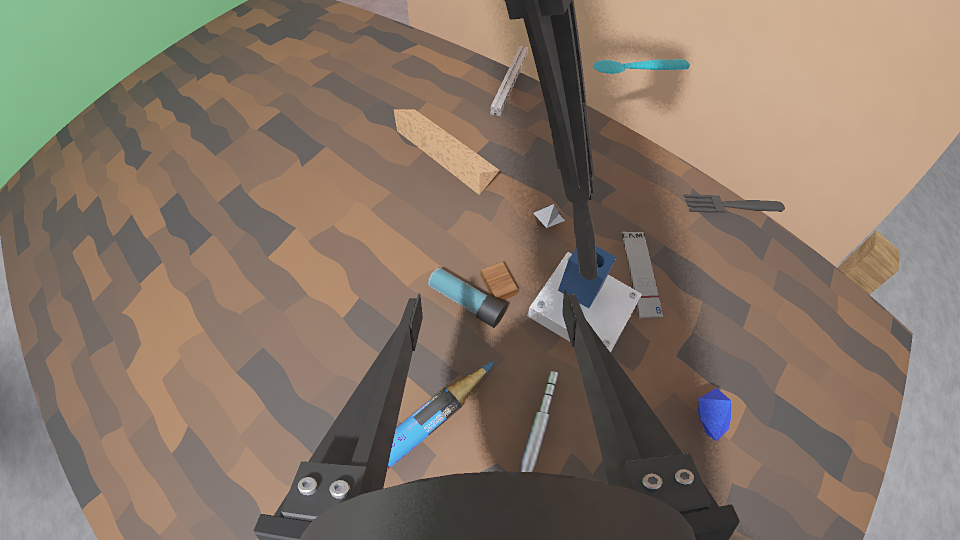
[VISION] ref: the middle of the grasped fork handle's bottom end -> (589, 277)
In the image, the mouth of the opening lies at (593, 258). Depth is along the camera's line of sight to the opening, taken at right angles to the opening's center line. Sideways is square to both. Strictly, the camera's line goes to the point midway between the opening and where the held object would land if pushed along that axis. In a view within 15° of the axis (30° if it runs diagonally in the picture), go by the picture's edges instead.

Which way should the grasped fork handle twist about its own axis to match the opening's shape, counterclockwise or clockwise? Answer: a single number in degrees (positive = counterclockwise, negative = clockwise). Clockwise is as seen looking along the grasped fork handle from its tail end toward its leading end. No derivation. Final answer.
-1

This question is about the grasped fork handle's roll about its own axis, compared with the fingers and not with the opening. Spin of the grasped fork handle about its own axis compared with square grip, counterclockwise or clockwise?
Clockwise

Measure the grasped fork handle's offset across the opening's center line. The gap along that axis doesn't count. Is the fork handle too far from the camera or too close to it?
Too close to the camera, by 16.0 mm.

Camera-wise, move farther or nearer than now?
Farther

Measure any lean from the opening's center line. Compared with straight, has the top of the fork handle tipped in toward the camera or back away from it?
It has tipped 5 degrees back away from the camera.

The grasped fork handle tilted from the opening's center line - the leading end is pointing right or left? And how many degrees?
20° right
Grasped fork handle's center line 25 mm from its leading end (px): (585, 247)
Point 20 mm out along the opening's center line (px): (600, 240)
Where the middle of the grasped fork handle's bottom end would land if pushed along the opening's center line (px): (588, 280)
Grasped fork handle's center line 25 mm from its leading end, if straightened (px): (599, 254)
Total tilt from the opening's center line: 20°
